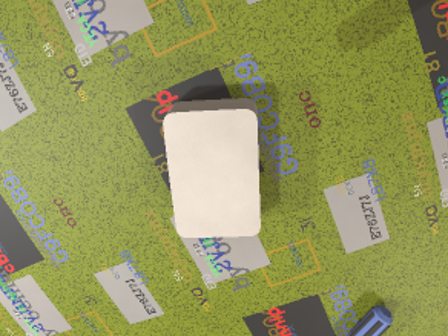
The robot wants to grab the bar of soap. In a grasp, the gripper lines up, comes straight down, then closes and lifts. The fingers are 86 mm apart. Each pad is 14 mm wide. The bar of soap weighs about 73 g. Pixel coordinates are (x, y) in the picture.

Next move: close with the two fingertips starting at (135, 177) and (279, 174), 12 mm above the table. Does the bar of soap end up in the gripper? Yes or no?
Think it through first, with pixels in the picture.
Way in: clear.
The fingers overlap it by 11 mm from their tips.
Width at the pads: 50 mm
Once gripped, the pads press on it head-on.
Weight: about 73 g
Center of mass: (215, 169), 3 mm horizontally from the middle of where it's gripped
The pads can hold that.
Answer: Yes
